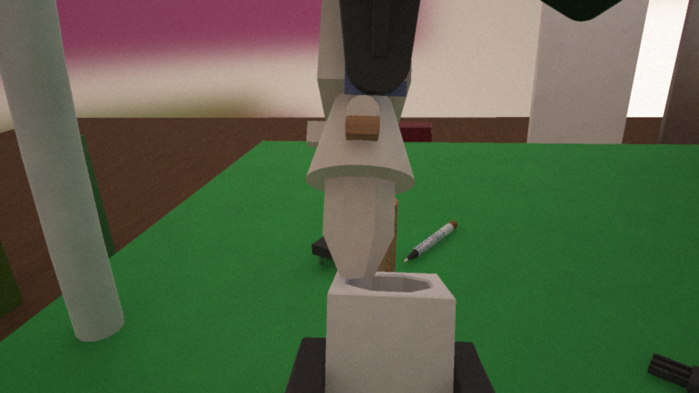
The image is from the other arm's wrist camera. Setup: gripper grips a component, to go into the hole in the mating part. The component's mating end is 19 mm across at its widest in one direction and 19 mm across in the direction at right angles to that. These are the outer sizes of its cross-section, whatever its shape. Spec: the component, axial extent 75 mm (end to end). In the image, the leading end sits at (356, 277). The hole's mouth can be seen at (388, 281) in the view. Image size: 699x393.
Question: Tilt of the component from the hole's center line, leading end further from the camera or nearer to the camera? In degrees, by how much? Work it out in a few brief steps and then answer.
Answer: If it were straight, the component would be seen about 79° from end-on
It's seen about 89° from end-on
Its tail end leans 89 - 79 = 10° further from the camera, so its leading end points nearer to the camera
So: 10° nearer
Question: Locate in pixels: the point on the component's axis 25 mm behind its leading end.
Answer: (359, 186)
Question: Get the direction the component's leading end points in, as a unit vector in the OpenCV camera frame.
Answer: [-0.04, 0.99, -0.16]
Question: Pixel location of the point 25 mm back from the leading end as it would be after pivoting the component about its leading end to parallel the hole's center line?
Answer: (359, 184)
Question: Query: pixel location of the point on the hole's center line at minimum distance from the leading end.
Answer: (388, 278)
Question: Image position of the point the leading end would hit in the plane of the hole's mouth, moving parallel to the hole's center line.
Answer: (356, 280)
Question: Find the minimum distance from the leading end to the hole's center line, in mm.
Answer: 8.7
